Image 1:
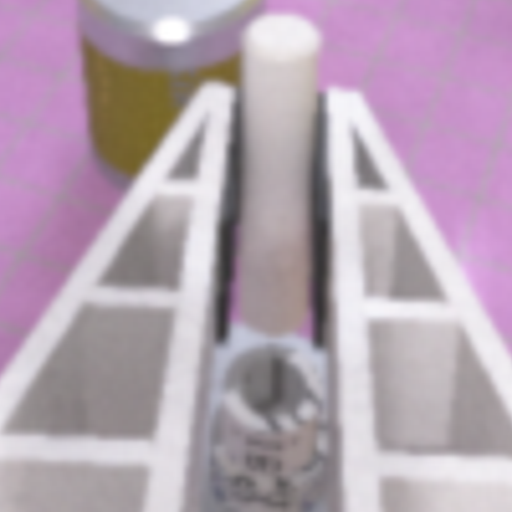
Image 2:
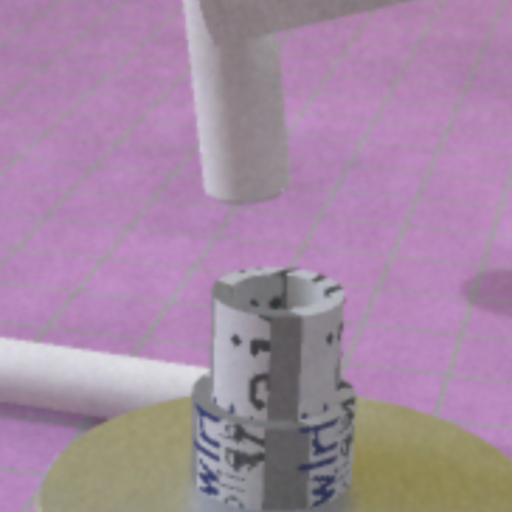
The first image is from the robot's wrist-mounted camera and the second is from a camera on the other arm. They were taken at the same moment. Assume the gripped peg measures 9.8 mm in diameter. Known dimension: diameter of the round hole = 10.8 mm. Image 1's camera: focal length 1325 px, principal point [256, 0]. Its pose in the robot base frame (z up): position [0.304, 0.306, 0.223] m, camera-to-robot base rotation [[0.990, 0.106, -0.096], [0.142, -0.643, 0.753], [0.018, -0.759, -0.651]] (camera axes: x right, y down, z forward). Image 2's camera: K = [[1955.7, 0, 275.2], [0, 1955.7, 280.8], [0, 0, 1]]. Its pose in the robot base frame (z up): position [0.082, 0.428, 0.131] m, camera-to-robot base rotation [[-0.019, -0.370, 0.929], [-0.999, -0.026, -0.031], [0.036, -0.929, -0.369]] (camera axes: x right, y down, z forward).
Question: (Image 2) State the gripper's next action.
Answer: Tilt the gripped peg's tail end 7 deg right, pivoting on its lower end. Shift the gripped peg 3.8 mm right and 0.9 mm away from the camera. Then slide it straight in.
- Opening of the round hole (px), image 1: [272, 386]
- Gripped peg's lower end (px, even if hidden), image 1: [273, 316]
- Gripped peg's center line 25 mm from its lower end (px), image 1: [276, 189]
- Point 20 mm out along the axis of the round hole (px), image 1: [276, 307]
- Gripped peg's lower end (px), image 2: [248, 192]
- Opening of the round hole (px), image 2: [278, 291]
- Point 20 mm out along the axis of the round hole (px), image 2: [284, 126]
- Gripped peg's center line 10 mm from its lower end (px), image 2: [239, 108]
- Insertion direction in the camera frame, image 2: [-0.04, 0.93, 0.37]
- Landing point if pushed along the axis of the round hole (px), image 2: [245, 292]
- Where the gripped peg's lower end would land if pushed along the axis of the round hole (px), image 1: [271, 364]
